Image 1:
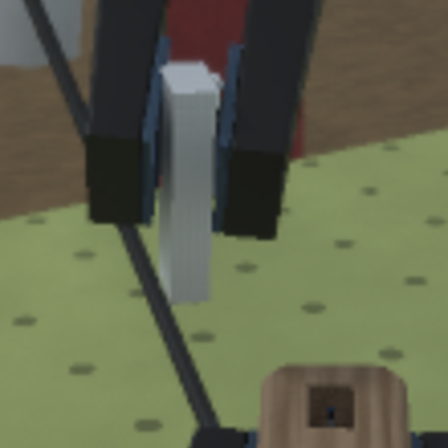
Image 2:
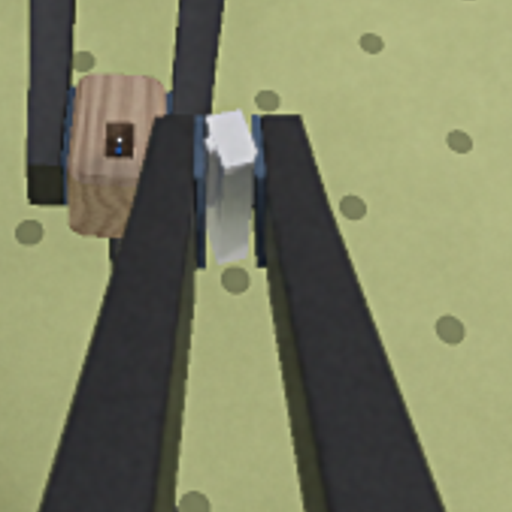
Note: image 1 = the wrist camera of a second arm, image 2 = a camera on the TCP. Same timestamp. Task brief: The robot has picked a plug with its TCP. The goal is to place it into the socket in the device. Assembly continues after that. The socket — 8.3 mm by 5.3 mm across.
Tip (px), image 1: (183, 288)
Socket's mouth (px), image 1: (330, 405)
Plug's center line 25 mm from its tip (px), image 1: (188, 107)
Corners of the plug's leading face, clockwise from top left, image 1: (158, 275), (196, 272), (209, 302), (169, 306)
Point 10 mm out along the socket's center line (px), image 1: (330, 333)
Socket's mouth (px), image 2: (119, 139)
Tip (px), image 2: (225, 241)
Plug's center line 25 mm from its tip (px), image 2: (231, 153)
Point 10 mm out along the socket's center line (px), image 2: (121, 103)
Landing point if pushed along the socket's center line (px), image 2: (224, 247)
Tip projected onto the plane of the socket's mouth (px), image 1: (183, 300)
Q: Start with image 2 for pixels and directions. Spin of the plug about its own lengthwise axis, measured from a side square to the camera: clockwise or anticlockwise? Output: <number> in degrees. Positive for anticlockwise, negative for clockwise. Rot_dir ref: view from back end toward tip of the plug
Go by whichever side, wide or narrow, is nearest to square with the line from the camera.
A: 21
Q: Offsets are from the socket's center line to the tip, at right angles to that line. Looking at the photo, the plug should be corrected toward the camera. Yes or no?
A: No
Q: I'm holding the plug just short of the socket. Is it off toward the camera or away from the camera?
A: It's off toward the camera.
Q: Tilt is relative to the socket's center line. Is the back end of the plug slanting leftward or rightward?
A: It slants leftward.
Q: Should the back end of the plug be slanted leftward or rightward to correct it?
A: It should be slanted rightward.
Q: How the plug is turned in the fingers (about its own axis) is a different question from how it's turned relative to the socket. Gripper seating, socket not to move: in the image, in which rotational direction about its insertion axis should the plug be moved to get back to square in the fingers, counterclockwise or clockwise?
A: Clockwise
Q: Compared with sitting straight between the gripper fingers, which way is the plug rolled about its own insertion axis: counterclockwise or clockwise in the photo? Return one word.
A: counterclockwise
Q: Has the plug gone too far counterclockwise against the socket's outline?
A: Yes
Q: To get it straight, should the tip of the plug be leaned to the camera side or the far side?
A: Lean it 3° to the camera side.
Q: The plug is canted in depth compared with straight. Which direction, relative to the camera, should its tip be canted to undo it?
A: Toward the camera
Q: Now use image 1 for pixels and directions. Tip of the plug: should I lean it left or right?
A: Right.
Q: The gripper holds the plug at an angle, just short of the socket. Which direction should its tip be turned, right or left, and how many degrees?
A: Right, 3 degrees
